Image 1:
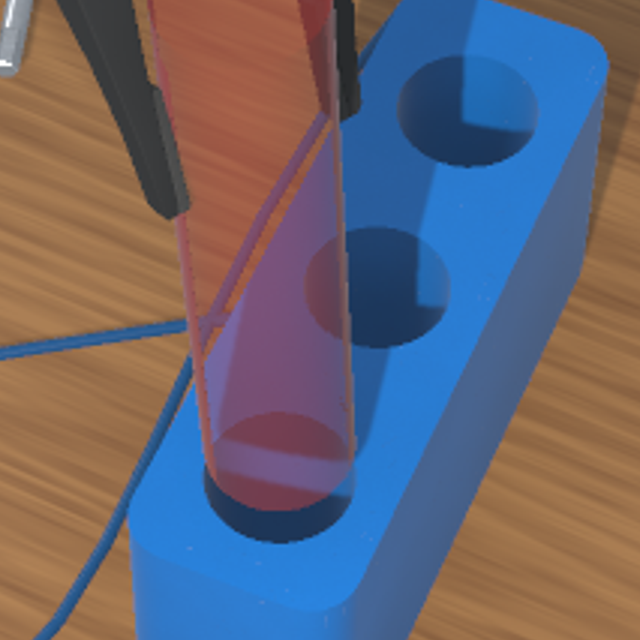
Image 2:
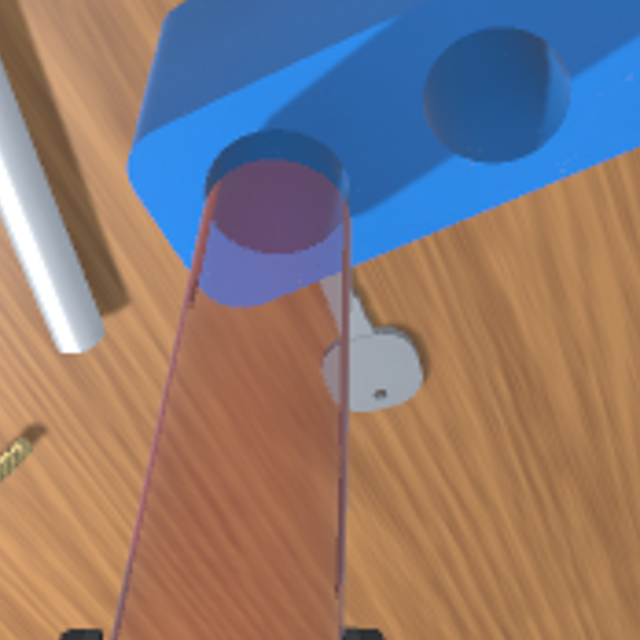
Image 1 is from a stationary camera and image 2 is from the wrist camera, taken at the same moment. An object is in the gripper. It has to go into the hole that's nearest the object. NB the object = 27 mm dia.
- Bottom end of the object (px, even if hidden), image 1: (279, 447)
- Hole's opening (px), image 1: (279, 476)
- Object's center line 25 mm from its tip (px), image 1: (273, 373)
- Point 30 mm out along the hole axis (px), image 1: (279, 386)
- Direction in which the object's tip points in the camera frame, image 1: [0.06, 0.55, 0.83]
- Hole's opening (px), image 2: (277, 194)
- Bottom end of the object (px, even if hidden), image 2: (276, 222)
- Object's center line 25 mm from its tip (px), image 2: (267, 302)
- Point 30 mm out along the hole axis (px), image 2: (276, 285)
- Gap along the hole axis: 10 mm
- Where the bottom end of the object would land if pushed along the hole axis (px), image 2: (277, 194)
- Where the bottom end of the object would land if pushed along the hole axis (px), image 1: (279, 476)
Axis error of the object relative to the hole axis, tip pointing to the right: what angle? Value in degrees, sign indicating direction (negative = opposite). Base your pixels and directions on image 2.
3
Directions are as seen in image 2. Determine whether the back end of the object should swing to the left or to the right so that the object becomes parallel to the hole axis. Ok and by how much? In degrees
3° right
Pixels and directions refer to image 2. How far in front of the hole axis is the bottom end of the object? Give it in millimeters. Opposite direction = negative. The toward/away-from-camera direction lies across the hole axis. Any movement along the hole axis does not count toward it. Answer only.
0
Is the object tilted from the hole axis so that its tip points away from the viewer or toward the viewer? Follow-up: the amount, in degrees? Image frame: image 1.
2° away
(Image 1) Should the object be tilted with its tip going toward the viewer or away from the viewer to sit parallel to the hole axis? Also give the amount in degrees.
2° toward
